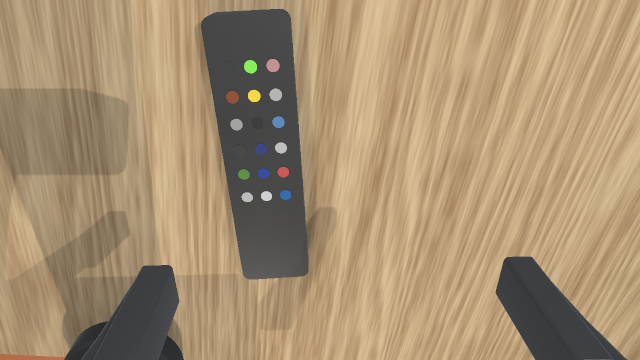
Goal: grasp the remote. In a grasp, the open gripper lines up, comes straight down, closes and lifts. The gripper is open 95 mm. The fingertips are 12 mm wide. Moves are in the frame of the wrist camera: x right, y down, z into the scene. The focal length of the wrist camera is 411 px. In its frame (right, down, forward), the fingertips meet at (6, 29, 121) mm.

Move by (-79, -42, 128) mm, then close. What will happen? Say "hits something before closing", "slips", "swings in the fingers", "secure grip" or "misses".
hits something before closing
